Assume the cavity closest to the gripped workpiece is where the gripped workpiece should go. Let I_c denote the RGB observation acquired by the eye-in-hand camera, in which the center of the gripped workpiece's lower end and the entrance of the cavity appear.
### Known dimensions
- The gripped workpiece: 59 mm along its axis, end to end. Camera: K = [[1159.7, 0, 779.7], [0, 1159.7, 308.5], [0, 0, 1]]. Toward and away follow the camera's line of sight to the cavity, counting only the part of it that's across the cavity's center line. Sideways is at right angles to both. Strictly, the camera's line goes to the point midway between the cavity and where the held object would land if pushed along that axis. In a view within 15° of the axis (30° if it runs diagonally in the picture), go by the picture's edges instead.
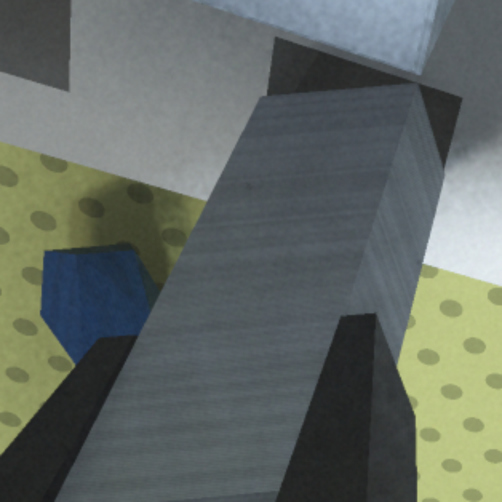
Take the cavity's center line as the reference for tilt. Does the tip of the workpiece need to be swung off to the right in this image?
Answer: Yes.
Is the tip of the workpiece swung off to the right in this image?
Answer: No.
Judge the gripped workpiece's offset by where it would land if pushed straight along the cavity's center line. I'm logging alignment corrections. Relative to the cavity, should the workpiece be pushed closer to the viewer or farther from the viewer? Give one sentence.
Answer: It should be pushed closer to the viewer.
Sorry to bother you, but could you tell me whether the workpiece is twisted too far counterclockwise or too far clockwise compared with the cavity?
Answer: Counterclockwise
